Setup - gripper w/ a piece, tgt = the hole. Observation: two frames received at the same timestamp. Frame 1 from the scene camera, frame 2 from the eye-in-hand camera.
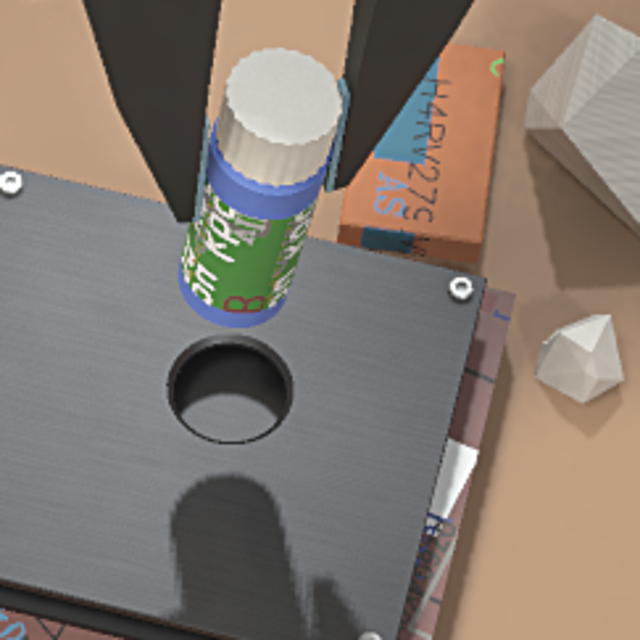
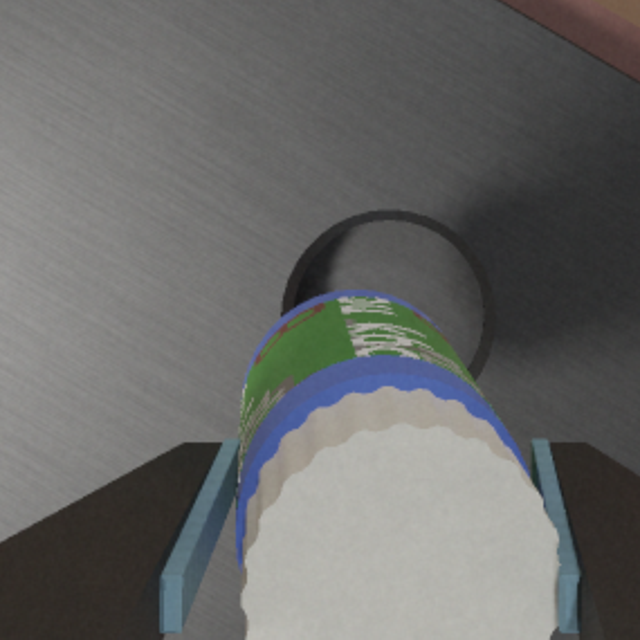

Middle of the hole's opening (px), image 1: (230, 388)
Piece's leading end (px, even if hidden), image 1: (231, 286)
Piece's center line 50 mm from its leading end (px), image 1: (274, 130)
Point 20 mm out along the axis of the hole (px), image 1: (235, 339)
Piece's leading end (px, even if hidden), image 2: (352, 397)
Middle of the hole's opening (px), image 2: (388, 318)
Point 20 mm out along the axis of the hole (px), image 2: (383, 344)
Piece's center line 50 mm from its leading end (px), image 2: (392, 543)
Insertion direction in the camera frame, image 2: [-0.02, 0.07, 1.00]
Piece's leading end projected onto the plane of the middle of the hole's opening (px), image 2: (369, 328)
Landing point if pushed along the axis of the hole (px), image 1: (221, 396)
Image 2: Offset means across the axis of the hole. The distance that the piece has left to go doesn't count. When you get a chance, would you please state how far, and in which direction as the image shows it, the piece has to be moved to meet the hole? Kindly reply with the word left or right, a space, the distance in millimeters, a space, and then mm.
right 2.6 mm
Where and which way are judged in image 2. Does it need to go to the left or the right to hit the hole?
right
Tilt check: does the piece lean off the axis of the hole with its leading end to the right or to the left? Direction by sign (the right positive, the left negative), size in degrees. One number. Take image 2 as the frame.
-7
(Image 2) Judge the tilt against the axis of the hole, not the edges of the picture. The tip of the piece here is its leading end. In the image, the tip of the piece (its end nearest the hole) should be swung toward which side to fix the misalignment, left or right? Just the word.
right
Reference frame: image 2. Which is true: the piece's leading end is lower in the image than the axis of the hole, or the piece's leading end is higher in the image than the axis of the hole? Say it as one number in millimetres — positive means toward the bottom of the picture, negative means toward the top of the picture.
1.4
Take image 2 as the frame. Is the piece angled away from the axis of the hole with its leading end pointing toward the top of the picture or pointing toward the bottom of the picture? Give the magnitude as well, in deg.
0°
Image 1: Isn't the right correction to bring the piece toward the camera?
No
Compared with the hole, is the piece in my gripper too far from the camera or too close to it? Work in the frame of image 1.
It's too close to the camera.
